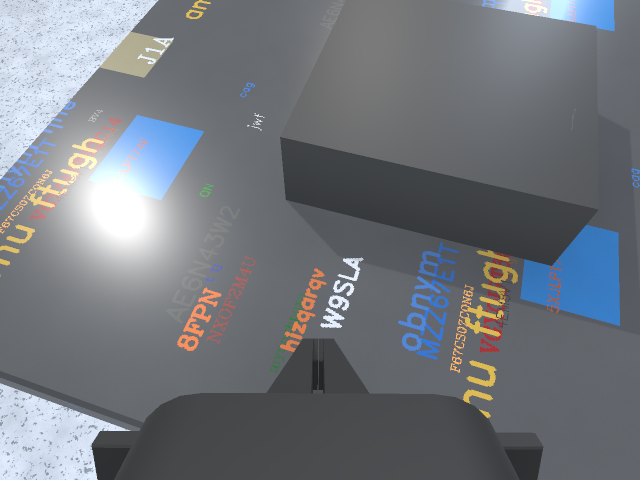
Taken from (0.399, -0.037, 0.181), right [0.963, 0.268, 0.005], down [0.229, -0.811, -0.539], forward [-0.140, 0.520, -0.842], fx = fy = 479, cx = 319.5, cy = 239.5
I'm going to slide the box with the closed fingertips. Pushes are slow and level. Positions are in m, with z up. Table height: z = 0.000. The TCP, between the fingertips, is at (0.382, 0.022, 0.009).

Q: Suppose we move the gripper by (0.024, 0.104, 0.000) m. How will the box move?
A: It slides along with almost no turn.

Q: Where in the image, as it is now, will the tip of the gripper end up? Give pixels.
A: (424, 162)

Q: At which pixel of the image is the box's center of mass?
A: (443, 111)
